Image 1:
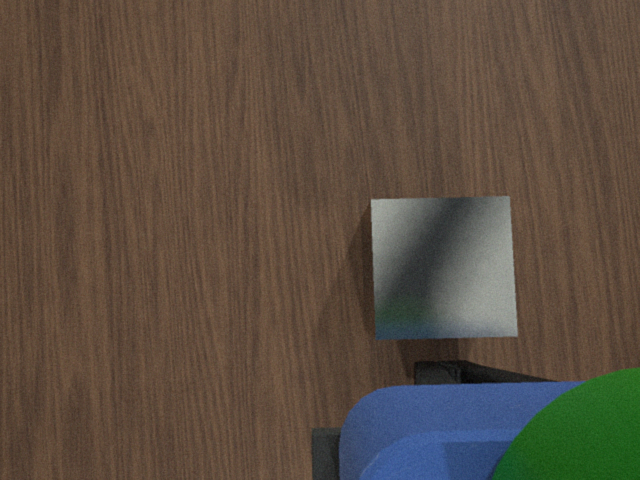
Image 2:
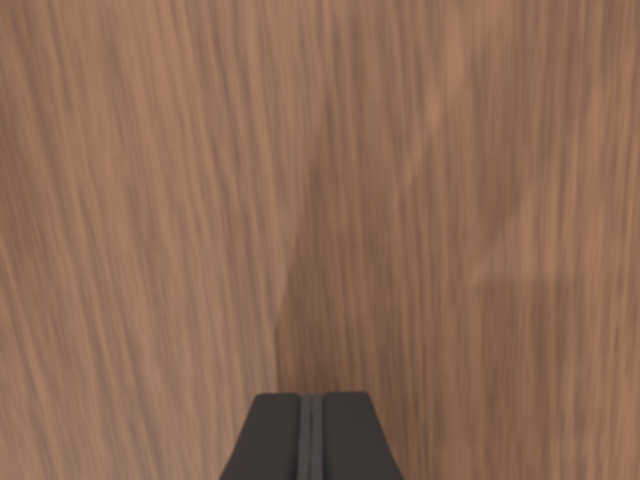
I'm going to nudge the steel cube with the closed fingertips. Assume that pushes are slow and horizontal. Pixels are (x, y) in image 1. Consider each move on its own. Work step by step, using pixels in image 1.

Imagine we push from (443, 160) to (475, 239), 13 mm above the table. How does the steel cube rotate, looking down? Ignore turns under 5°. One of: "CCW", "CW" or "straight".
Center of mass: (429, 270)
Looking along the push, its line passes 26 mm left of the center of mass.
Pushing on the left turns it clockwise.
Answer: CW

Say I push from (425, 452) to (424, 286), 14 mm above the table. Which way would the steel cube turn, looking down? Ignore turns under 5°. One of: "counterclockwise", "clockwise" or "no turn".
Center of mass: (429, 270)
The line of the push goes through the center of mass.
That leaves almost no lever to turn it.
Answer: no turn
